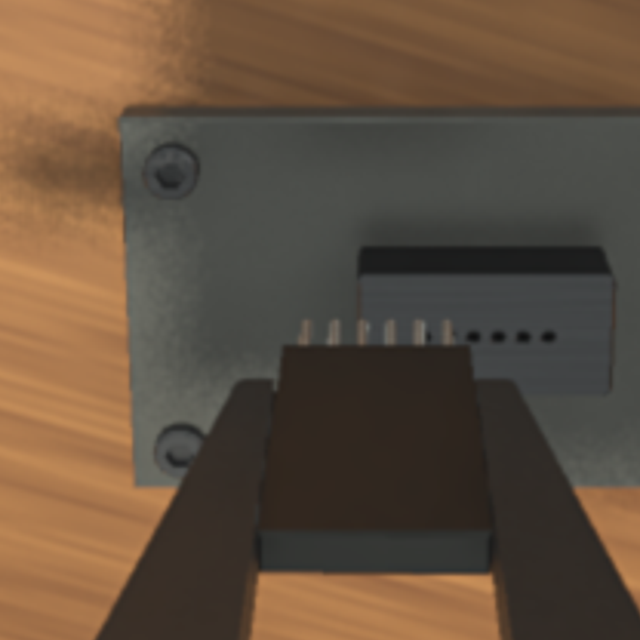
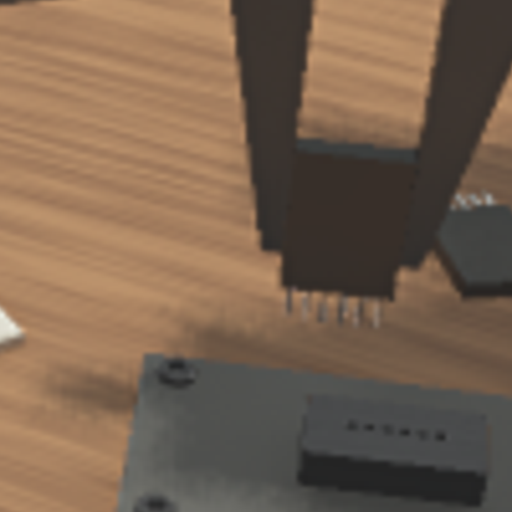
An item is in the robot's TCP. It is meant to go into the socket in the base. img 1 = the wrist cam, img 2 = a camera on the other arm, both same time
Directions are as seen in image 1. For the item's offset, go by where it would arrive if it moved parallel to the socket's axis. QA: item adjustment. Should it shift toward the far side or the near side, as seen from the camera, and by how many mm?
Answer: Far side, 9.3 mm
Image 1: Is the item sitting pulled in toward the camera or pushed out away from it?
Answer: Pulled in toward the camera, 9.3 mm.
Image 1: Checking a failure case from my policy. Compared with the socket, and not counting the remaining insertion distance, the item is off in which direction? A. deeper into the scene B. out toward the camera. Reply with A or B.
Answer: B
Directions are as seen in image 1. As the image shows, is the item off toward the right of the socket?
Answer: No
